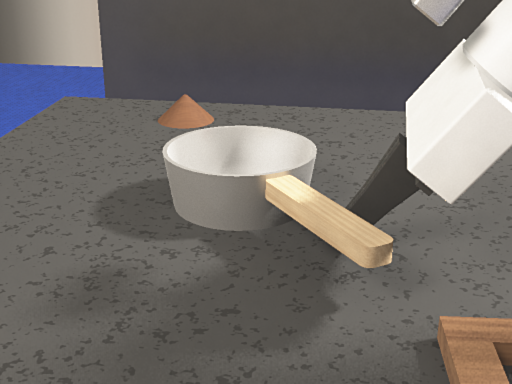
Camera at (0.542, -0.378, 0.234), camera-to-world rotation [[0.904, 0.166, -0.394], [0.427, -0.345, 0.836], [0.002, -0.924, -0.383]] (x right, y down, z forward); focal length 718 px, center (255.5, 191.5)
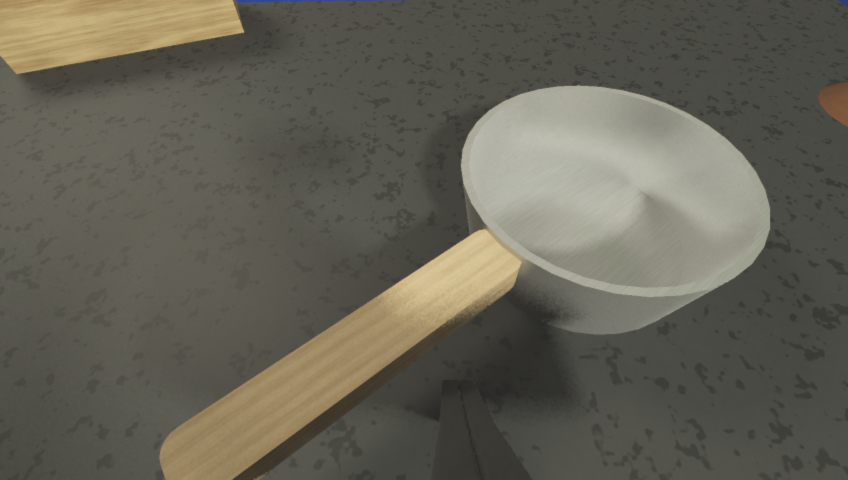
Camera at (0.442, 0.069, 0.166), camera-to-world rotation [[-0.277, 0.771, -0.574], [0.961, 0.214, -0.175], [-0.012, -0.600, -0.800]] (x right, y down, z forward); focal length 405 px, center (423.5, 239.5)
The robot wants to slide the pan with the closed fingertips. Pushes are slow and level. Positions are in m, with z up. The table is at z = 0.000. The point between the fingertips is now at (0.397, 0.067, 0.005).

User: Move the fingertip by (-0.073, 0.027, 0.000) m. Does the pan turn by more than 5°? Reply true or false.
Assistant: false
